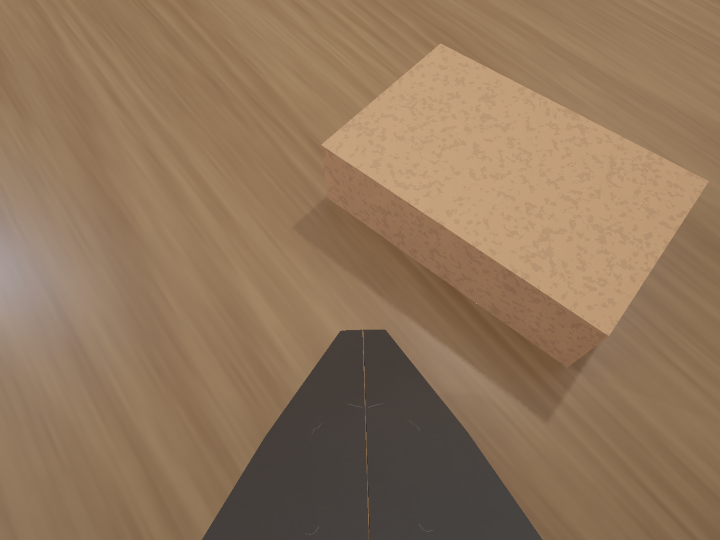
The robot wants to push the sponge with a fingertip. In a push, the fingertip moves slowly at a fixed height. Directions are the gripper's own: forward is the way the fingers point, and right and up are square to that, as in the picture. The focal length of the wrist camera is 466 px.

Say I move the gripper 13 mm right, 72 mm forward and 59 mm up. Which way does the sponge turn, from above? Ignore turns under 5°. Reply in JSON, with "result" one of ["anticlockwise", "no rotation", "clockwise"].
{"result": "clockwise"}

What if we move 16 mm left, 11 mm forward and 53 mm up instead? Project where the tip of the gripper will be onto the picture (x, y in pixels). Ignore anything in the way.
(301, 154)
